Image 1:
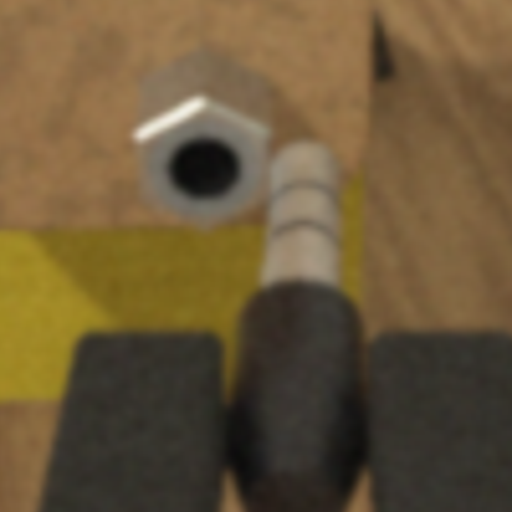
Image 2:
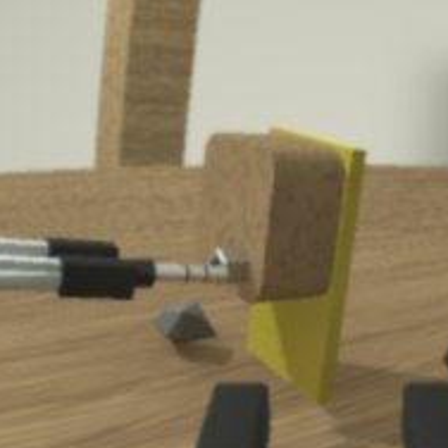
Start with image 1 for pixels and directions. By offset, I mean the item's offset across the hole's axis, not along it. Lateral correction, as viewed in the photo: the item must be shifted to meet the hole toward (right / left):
Left
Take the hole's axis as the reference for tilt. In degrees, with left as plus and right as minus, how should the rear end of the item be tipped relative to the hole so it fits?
-3°
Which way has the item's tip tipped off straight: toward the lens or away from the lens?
Away from the lens, by 4°.
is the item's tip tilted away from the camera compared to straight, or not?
yes
